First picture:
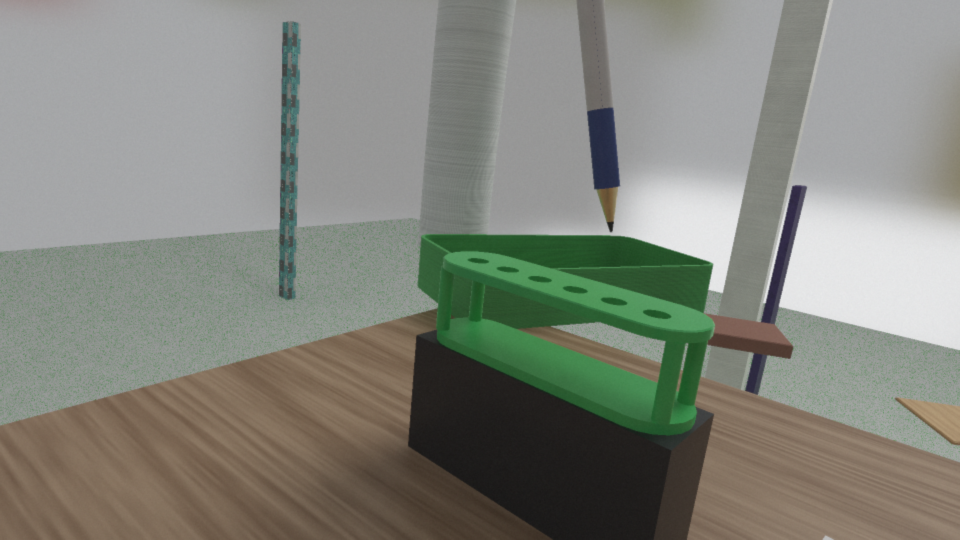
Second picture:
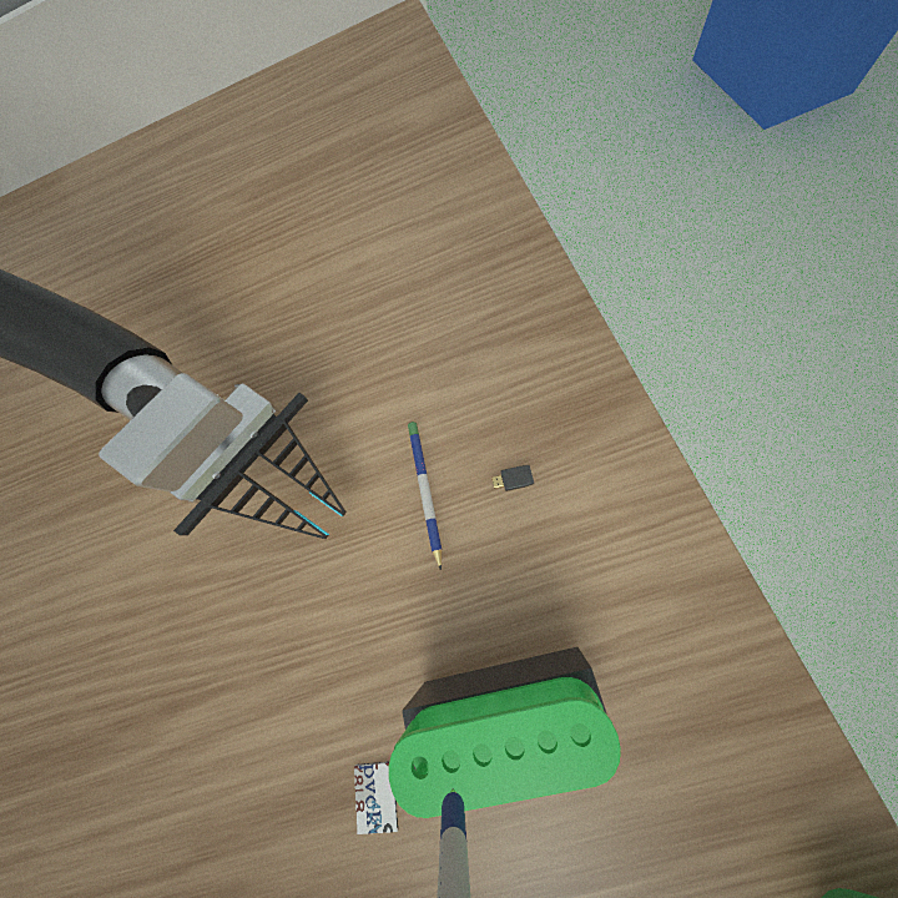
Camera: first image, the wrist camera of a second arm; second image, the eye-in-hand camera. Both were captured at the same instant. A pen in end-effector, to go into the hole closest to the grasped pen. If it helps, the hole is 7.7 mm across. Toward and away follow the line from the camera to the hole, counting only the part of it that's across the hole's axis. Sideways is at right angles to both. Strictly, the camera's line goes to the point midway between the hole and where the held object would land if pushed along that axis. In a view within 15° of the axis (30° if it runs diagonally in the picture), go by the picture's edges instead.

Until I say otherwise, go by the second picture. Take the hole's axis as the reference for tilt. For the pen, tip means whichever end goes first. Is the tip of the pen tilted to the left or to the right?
The tip is tilted to the left.

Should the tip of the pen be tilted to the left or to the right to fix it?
The tip should be tilted to the right.

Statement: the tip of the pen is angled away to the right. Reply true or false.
false

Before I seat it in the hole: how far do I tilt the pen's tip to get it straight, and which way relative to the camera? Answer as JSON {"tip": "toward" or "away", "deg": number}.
{"tip": "toward", "deg": 12}

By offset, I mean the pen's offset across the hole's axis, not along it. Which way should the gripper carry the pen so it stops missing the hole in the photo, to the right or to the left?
It should carry it to the left.

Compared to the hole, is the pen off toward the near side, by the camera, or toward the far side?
Toward the near side, 2.3 mm.

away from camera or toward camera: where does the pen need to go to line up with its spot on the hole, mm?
away from camera, 2.3 mm

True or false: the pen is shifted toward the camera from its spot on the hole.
True
